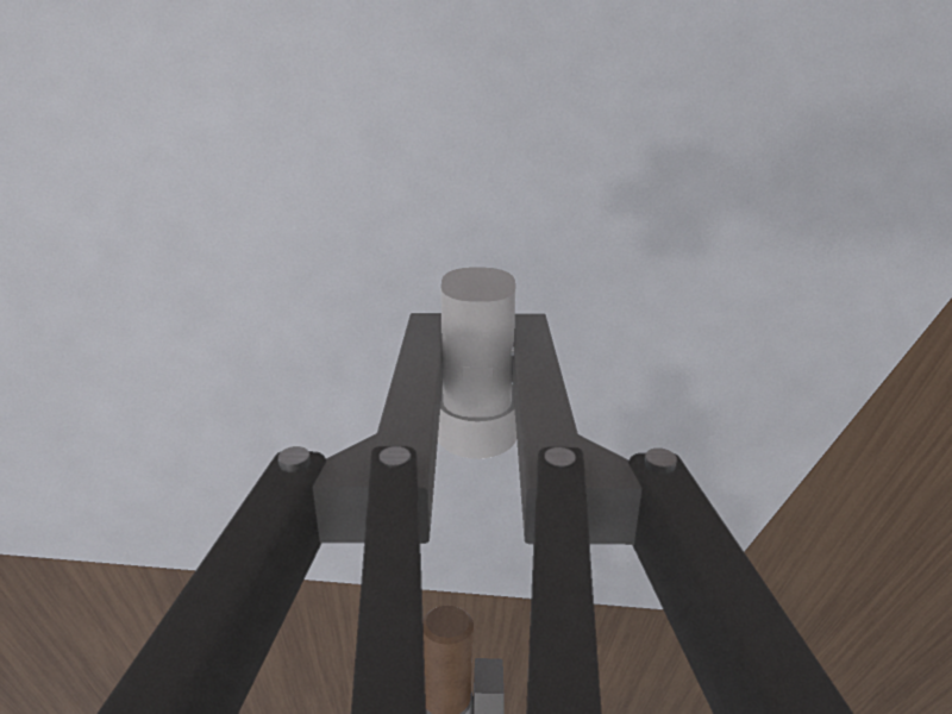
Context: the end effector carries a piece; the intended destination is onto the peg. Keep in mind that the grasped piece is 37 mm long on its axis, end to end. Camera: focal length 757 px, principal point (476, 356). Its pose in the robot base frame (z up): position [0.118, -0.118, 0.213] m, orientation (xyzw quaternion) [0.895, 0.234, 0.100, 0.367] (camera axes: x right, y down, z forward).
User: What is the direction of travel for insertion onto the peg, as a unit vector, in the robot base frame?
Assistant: [0.44, -0.84, 0.33]
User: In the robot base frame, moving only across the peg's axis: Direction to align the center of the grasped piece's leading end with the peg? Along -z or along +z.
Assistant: +z
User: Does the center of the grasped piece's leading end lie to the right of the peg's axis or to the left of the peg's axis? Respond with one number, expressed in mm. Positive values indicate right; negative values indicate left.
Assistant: 5.6
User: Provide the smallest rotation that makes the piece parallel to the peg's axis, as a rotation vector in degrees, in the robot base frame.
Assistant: [-5, -3, -1]
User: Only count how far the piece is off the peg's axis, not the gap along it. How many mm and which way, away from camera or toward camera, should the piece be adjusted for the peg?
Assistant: 5.5 mm toward the camera.
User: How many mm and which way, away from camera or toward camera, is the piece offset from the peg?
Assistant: 5.5 mm away from the camera.
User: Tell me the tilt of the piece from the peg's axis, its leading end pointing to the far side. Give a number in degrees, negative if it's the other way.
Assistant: 6.4
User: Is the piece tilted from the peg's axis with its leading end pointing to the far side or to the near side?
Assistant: Far side
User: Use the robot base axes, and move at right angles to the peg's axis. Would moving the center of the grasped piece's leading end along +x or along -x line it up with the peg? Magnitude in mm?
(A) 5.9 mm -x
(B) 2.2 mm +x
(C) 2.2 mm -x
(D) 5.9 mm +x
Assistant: A
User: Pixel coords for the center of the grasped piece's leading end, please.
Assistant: (477, 433)
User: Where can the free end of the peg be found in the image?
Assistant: (447, 621)
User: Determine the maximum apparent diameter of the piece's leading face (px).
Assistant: 81 px
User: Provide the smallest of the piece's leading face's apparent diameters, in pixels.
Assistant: 50 px
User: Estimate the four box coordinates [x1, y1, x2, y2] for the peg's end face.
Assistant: [426, 605, 469, 637]
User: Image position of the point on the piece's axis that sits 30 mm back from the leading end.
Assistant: (478, 314)
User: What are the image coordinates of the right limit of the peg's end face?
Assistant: (469, 621)
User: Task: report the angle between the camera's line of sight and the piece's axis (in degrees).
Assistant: 52.3 deg
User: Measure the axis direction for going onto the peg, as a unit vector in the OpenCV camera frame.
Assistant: [-0.03, 0.90, 0.43]
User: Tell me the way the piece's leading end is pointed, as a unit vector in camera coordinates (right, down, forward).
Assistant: [-0.01, 0.85, 0.53]
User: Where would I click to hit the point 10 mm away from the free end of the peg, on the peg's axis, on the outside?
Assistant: (448, 589)
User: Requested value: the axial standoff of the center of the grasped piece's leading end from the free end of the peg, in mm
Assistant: 49.8 mm
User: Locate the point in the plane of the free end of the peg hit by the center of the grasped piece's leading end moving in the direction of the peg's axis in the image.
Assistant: (470, 605)
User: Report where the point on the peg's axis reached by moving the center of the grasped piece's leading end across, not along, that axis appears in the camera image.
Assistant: (450, 446)
